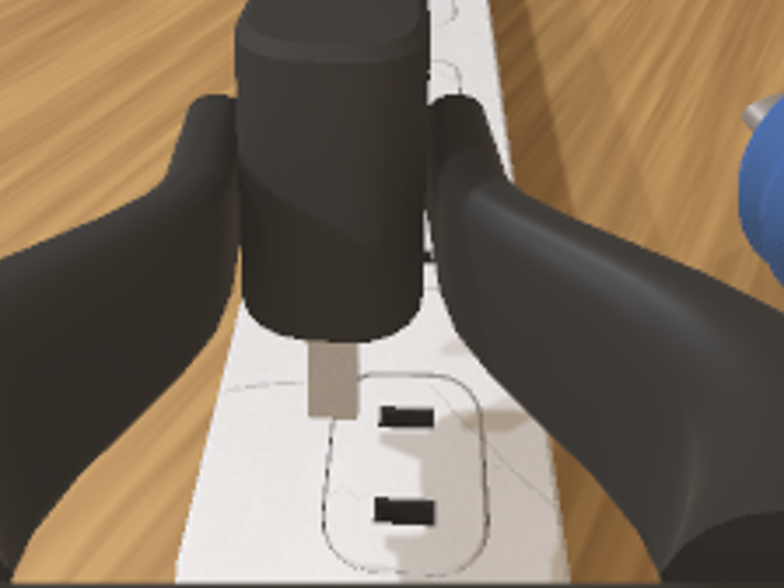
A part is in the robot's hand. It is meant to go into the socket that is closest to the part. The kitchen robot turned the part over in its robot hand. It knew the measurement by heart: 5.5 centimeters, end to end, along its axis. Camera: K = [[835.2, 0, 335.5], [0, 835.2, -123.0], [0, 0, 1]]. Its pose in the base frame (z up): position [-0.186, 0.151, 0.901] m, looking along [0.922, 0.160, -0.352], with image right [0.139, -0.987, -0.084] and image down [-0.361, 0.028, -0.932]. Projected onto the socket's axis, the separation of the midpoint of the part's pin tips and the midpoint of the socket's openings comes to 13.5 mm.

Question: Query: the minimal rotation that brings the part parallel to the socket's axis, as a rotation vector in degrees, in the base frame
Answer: [-4, -8, 0]

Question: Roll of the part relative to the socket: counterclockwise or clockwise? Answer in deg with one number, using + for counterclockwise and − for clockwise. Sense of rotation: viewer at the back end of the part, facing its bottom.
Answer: +1

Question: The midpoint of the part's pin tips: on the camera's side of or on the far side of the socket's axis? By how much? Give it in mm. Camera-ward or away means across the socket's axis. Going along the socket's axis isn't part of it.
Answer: Far side, 3.3 mm

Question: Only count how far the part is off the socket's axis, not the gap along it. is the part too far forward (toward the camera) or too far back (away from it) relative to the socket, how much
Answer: too far back, 3.3 mm

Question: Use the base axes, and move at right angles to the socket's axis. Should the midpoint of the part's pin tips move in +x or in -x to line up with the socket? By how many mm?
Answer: -x, 1.7 mm

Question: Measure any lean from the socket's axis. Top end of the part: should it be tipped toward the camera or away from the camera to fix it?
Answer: toward

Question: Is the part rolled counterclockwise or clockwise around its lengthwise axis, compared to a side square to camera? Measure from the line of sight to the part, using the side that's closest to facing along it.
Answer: Clockwise

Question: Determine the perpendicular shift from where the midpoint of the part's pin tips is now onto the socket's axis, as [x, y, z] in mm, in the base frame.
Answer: [-1.7, -8.6, 0.0]

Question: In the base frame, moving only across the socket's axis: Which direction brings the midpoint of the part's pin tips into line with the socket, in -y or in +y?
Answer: -y

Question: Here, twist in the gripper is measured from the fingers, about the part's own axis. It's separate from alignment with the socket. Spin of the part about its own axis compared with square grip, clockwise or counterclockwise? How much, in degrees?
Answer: Clockwise, 5°

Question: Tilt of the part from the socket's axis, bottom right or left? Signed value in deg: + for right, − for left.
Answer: -5

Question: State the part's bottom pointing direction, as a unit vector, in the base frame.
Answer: [-0.13, 0.07, -0.99]

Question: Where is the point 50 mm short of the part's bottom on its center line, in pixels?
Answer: (337, 31)

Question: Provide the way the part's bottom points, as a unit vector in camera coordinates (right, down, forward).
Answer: [0.00, 0.97, 0.24]

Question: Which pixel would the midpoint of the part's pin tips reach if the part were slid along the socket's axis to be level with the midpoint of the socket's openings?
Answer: (345, 445)
